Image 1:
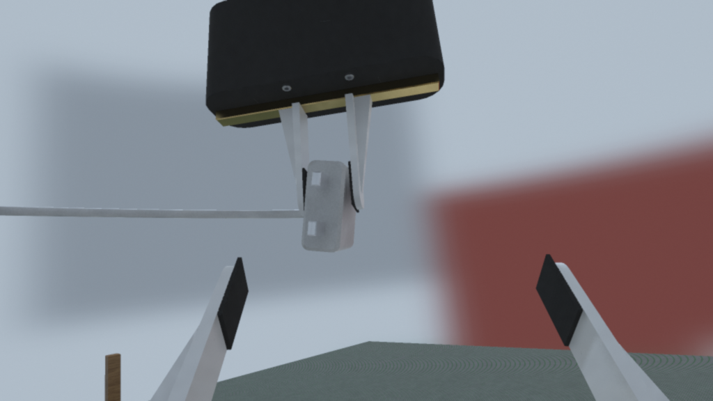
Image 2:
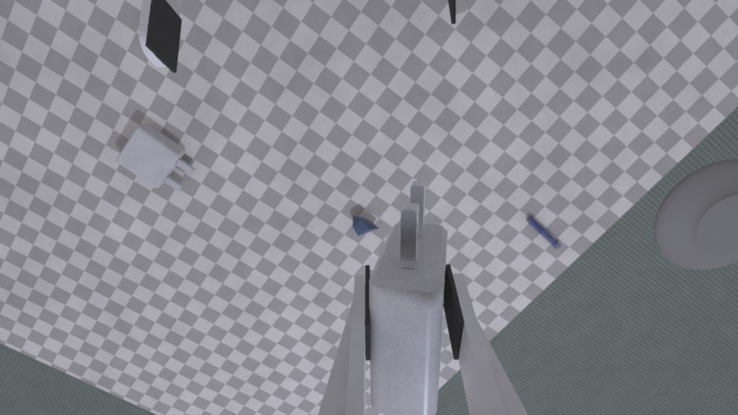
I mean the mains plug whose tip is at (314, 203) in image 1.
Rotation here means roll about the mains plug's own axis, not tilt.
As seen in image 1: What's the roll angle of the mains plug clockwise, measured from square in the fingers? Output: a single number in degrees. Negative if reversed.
11
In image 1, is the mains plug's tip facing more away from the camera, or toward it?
Toward
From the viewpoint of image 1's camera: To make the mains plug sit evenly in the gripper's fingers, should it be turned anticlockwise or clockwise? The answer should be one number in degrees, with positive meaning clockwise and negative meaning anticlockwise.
-11
